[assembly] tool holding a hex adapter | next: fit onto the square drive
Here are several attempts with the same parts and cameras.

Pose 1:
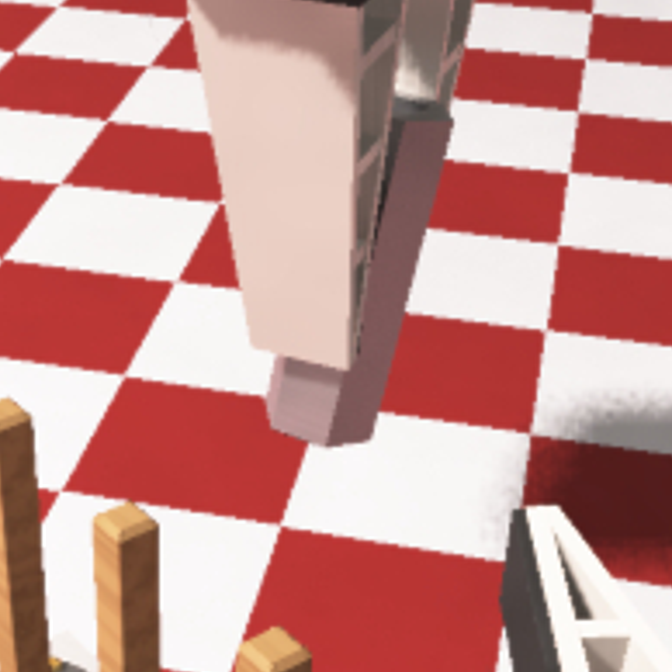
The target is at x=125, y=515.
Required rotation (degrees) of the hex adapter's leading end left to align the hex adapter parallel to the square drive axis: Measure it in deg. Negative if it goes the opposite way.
-9
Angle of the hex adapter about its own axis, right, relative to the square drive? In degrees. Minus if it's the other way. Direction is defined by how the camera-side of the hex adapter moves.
26
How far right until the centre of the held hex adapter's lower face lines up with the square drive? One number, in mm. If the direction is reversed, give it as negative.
-23.6
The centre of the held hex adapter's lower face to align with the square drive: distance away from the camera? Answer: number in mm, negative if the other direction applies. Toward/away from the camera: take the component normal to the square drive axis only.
-6.9
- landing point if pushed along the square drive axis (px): x=312, y=486
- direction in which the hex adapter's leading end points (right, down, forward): [-0.18, 0.84, 0.51]
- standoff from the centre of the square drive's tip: 9.7 mm

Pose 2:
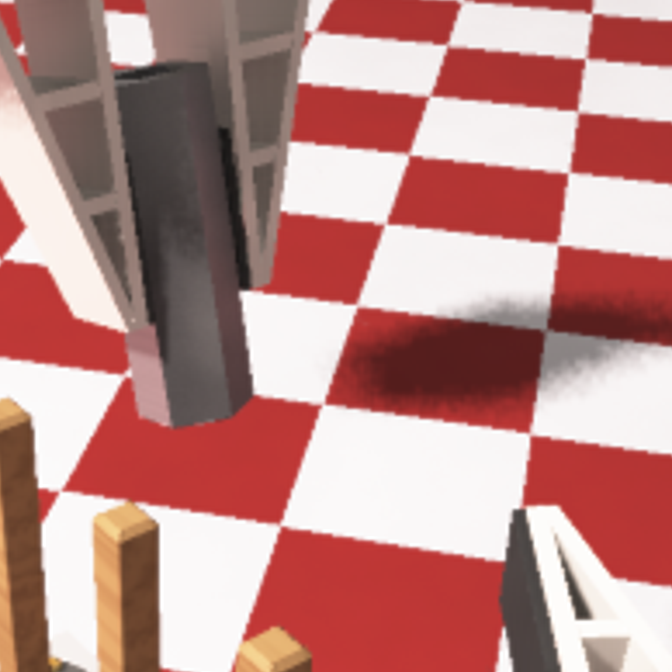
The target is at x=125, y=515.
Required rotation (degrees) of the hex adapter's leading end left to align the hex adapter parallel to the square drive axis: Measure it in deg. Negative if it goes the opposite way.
9
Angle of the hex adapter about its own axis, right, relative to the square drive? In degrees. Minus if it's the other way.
0
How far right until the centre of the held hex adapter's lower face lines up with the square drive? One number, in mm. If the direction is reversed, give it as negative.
-9.0
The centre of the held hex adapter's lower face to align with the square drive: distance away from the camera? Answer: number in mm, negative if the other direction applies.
-6.1
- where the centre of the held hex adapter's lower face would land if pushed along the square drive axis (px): x=196, y=486
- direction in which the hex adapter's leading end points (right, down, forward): [0.14, 0.89, 0.43]
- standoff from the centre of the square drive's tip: 11.9 mm

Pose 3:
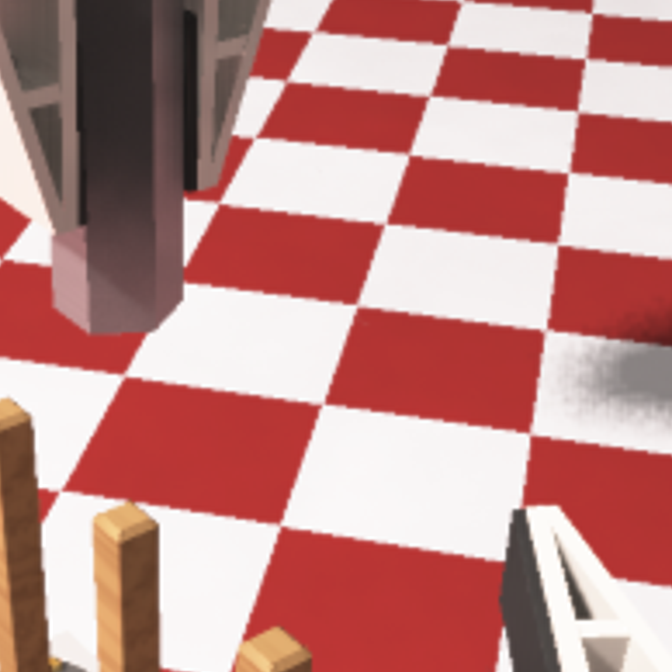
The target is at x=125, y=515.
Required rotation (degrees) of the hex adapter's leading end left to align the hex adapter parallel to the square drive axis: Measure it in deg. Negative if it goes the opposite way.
0
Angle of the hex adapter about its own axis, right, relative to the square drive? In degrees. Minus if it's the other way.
0
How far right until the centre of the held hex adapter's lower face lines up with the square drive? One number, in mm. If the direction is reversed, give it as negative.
0.0
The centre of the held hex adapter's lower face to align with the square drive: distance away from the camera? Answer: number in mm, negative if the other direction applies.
0.0
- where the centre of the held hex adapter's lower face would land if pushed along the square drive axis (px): x=125, y=515
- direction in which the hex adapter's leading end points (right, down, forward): [-0.01, 0.78, 0.63]
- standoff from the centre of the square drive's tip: 29.4 mm

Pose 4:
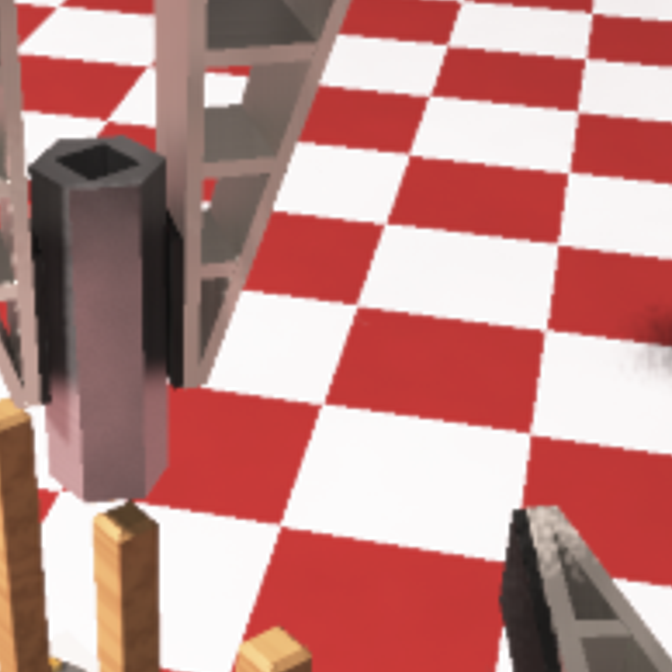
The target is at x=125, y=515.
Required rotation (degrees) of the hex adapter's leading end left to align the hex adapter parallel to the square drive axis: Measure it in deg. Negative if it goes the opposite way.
0
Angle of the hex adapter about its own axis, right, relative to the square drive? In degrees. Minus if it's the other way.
3
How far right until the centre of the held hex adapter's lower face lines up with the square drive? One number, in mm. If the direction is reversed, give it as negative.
1.8
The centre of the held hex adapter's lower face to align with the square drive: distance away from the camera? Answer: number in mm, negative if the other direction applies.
0.4
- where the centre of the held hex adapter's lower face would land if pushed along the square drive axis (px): x=110, y=517
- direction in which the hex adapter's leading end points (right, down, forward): [-0.01, 0.78, 0.63]
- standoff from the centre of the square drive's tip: 6.9 mm

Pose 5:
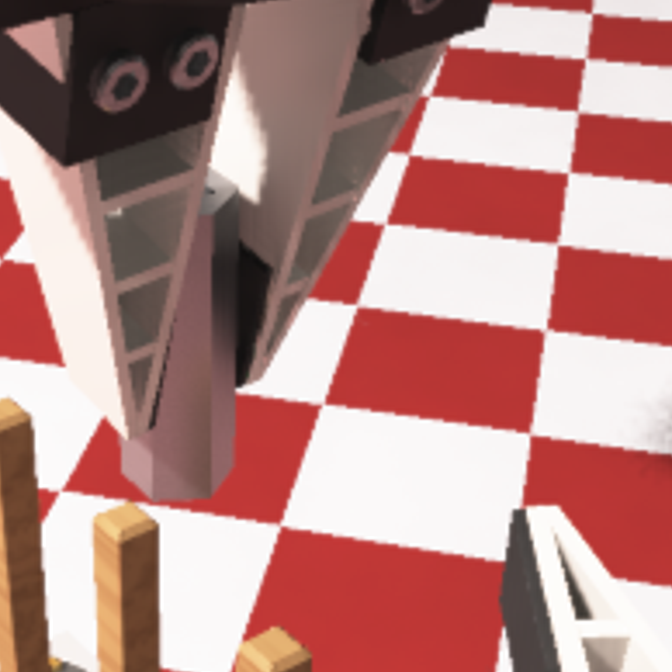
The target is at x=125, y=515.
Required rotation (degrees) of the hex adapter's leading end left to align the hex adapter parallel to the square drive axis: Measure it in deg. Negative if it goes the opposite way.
0
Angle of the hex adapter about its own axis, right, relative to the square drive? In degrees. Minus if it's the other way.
-2
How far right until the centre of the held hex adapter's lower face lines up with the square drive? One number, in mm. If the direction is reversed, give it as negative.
-6.8
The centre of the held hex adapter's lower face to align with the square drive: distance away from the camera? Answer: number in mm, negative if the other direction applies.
-8.8
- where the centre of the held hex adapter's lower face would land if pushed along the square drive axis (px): x=177, y=473
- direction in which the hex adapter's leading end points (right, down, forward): [-0.01, 0.75, 0.66]
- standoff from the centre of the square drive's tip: 0.5 mm

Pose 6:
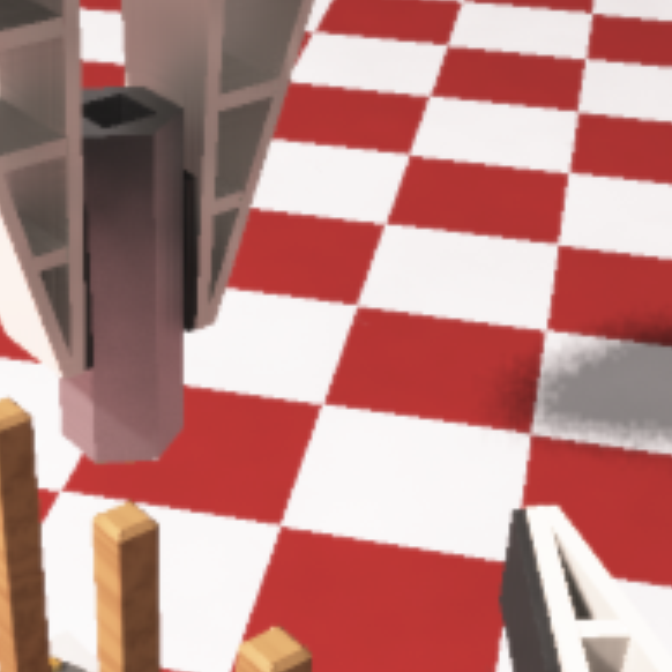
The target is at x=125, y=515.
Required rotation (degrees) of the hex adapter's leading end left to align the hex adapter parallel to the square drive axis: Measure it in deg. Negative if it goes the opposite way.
0
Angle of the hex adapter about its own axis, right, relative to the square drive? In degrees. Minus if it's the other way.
0
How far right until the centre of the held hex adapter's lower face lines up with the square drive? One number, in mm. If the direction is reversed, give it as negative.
0.0
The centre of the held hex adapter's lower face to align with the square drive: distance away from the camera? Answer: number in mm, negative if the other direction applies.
0.0
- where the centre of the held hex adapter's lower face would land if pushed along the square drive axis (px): x=125, y=515
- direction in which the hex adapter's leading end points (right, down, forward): [-0.01, 0.78, 0.63]
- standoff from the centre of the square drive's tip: 12.3 mm

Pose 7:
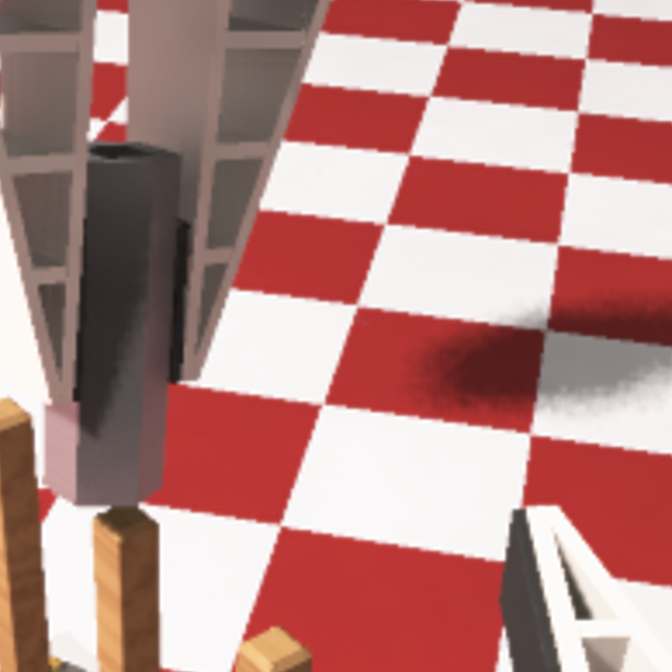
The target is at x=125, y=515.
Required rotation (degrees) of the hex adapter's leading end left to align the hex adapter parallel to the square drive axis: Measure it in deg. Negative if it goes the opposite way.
-4
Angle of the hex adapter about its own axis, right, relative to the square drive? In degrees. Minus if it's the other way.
0
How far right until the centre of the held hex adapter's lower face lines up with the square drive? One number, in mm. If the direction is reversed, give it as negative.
2.6
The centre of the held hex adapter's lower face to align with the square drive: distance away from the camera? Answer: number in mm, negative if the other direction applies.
2.0
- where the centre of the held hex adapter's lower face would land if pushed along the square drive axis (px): x=104, y=525
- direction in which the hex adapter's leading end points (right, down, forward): [-0.07, 0.90, 0.42]
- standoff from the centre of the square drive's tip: 5.8 mm

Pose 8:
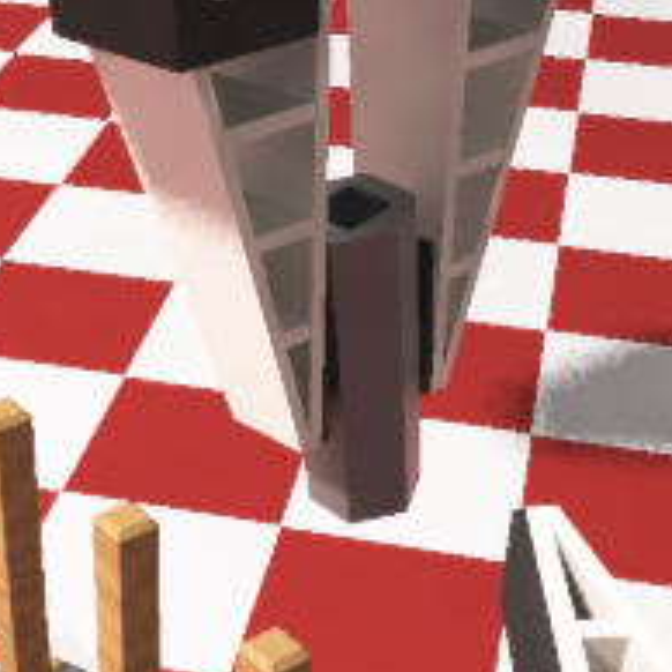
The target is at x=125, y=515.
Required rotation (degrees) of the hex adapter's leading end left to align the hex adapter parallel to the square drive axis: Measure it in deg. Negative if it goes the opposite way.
7
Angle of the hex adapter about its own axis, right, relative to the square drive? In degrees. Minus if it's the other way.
4
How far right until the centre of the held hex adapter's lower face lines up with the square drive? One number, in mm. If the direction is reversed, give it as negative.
-29.7
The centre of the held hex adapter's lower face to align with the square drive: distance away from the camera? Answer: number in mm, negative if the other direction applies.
-3.4
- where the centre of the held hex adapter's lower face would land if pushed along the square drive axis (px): x=363, y=506
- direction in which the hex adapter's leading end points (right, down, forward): [0.11, 0.71, 0.69]
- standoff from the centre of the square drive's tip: 2.9 mm
